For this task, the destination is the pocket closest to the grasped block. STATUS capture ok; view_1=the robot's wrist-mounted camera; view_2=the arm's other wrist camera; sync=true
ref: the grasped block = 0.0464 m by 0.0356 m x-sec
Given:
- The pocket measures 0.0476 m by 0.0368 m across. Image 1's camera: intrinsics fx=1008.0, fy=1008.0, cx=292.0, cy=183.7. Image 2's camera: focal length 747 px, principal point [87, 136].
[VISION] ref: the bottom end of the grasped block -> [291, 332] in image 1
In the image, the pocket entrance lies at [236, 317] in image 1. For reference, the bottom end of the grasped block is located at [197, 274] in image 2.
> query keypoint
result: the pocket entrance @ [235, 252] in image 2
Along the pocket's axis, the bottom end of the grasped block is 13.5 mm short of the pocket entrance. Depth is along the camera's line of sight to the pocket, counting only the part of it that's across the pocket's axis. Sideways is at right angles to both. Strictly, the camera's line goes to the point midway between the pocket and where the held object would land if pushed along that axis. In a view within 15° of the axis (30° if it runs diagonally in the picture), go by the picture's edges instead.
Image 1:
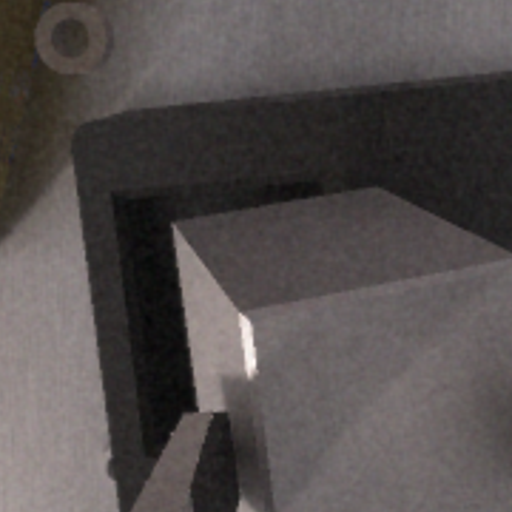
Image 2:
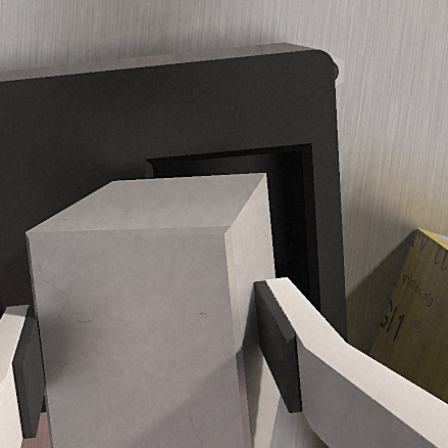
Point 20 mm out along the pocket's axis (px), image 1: [225, 348]
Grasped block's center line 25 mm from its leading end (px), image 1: [335, 385]
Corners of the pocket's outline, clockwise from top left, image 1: [122, 200], [321, 181], [346, 431], [154, 447]
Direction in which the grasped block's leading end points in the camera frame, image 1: [-0.27, -0.17, 0.95]
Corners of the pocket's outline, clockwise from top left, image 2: [152, 166], [304, 151], [314, 335], [169, 347]
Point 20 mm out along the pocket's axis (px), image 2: [249, 281]
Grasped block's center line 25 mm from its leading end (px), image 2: [173, 311]
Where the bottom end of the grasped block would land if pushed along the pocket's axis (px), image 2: [191, 255]
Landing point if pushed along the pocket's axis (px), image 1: [294, 312]
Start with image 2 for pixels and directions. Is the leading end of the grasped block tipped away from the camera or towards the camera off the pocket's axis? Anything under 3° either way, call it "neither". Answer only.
Away
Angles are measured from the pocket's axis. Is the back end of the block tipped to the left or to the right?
left
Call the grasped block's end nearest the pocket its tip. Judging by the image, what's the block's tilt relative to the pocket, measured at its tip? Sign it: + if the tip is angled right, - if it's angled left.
15.2°
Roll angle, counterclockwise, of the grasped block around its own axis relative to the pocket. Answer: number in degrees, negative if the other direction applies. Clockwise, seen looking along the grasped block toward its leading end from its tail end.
1.1
